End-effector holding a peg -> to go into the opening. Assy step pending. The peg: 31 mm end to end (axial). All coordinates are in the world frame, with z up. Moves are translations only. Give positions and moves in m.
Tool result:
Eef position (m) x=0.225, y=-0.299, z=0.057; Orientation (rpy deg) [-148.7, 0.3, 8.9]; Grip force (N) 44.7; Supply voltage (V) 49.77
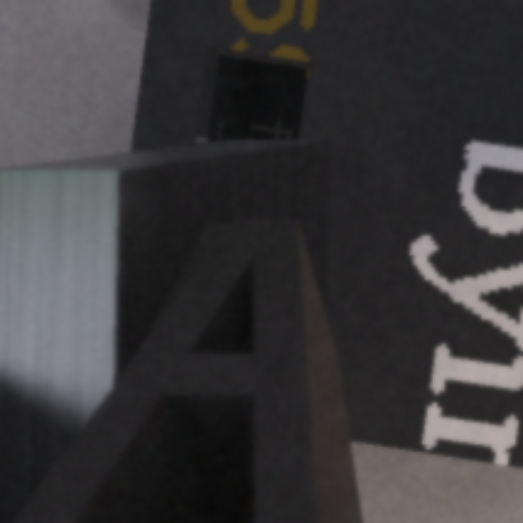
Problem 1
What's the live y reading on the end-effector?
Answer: -0.299

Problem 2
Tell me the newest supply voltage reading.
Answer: 49.77 V

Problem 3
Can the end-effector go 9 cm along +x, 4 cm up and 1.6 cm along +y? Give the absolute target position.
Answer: x=0.315, y=-0.283, z=0.097
